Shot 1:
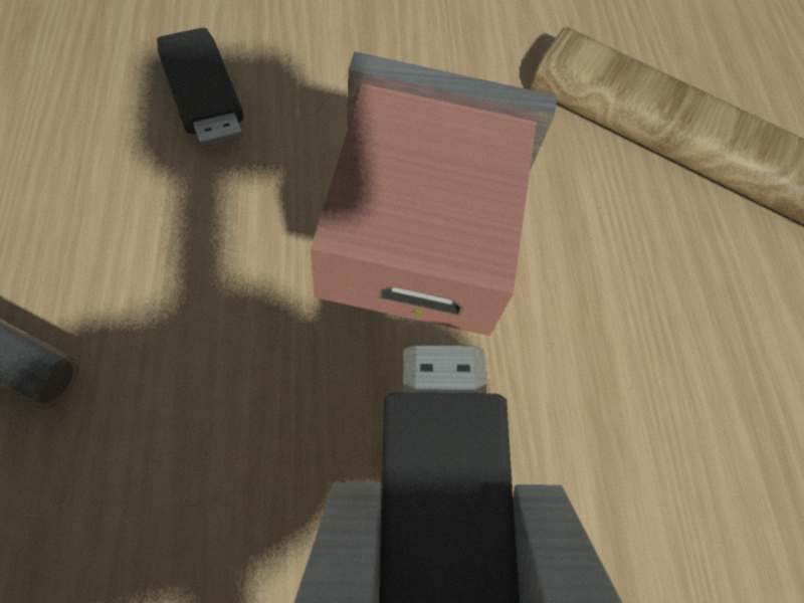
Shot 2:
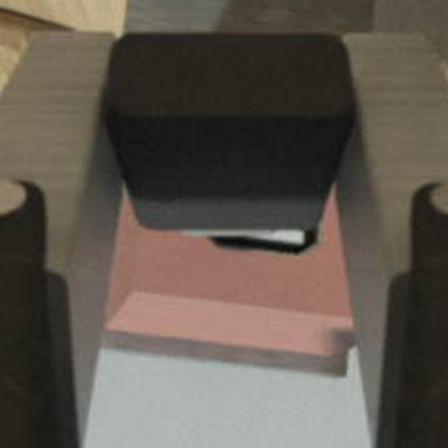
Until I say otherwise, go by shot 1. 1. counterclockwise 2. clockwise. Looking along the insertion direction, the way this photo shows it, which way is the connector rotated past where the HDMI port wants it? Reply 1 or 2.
1

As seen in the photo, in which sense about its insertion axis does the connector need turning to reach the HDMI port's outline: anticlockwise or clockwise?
clockwise

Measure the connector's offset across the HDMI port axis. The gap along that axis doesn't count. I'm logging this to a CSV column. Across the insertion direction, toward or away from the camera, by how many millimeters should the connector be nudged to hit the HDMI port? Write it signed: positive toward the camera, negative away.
-1

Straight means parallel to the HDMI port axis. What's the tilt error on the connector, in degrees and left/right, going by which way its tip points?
11° left

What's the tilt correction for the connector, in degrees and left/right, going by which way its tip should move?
11° right

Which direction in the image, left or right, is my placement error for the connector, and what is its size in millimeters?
Right, 6 mm

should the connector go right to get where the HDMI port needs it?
no

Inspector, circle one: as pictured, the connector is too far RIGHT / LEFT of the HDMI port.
Right
